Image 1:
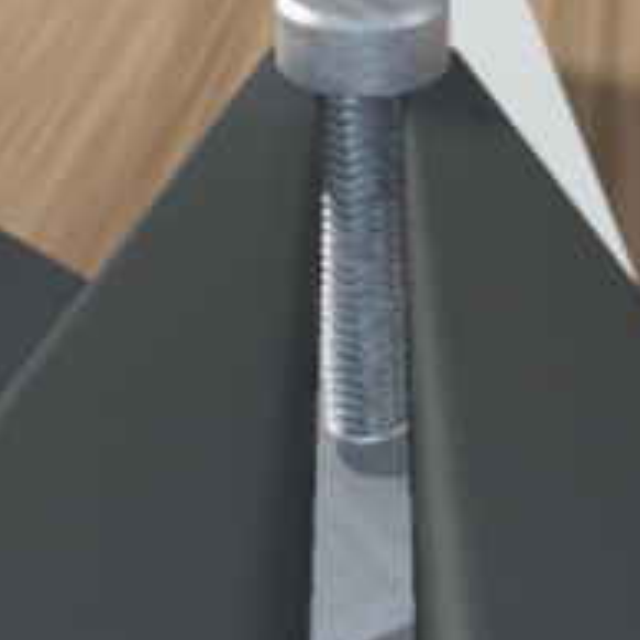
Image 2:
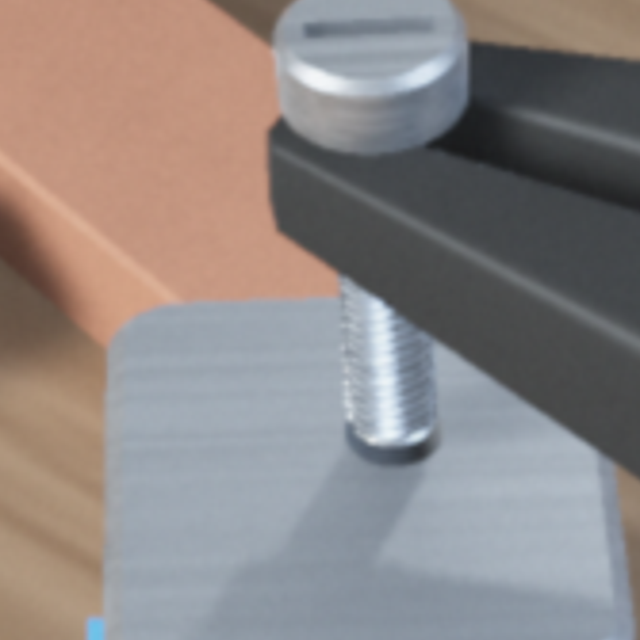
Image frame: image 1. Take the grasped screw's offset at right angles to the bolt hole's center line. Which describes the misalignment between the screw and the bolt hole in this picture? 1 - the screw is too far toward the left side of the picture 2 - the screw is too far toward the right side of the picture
1

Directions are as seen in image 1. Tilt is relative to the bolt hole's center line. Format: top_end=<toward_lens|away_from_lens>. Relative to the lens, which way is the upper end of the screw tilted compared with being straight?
top_end=away_from_lens

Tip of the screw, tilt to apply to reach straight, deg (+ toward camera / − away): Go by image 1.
-2°

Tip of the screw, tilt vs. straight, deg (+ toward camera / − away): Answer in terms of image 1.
2°
